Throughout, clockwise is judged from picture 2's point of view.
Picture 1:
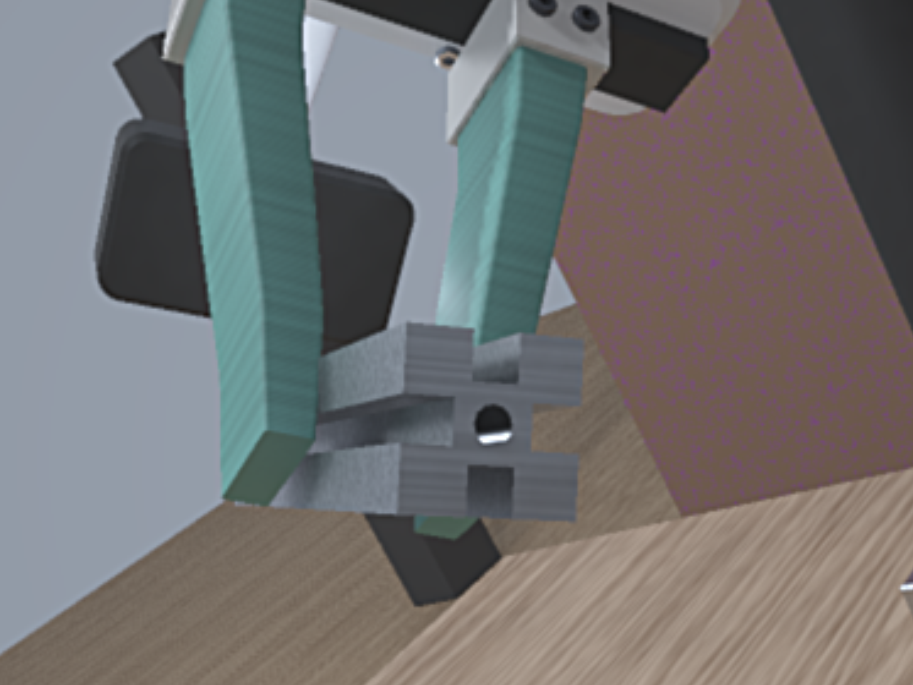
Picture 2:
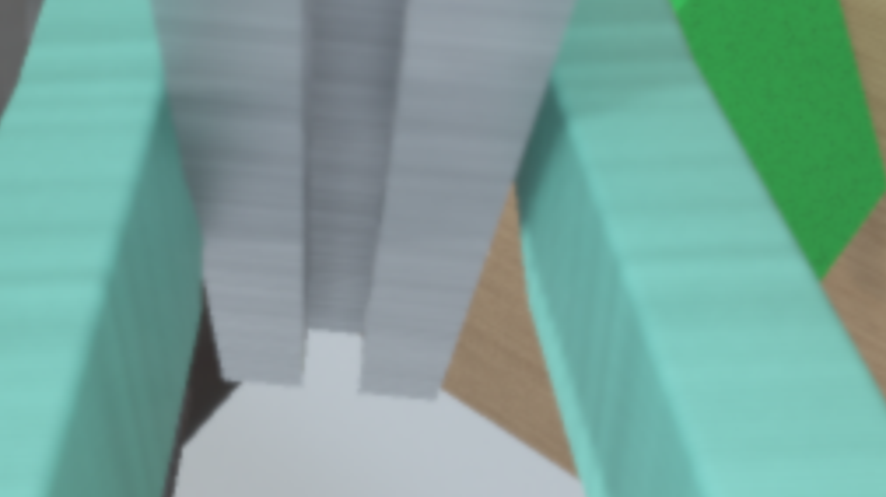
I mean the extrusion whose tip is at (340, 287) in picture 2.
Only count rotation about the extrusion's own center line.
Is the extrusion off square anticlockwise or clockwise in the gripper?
clockwise

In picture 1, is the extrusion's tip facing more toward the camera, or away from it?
toward

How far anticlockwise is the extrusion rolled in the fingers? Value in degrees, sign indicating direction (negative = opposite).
-7
